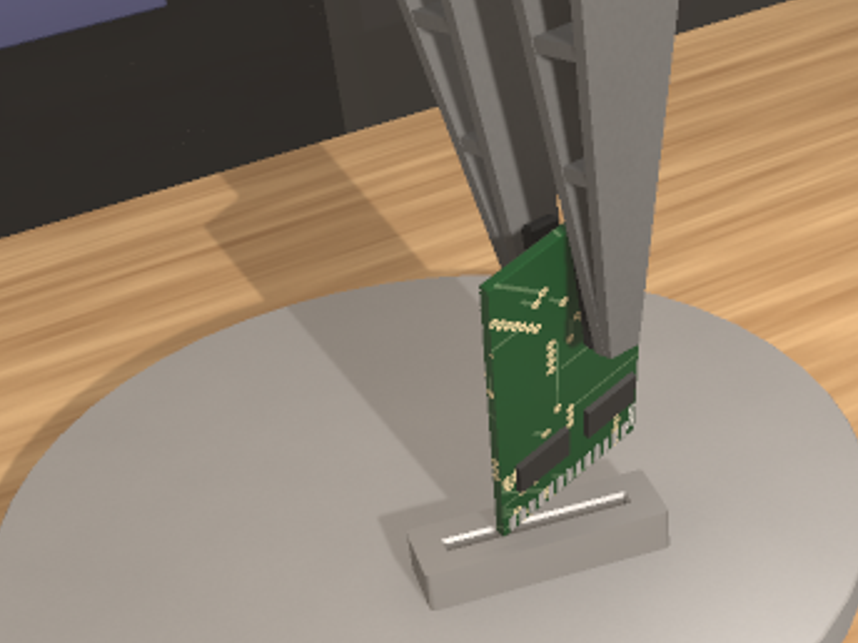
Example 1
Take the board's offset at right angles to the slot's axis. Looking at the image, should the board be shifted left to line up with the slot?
Yes
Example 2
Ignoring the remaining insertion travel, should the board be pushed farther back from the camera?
No.
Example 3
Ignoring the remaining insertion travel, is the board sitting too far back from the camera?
Yes.
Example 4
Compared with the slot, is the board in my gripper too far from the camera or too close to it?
It's too far from the camera.
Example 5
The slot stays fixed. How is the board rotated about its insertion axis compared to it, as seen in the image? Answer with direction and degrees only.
counterclockwise 25 degrees
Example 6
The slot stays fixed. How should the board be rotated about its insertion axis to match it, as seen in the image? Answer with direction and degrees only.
clockwise 25 degrees
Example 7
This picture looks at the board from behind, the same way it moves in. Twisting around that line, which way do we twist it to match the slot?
Clockwise.
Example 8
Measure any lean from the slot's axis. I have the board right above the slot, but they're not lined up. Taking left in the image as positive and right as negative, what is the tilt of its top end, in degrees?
-3°
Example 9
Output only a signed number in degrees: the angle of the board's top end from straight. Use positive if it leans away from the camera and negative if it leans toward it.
-20
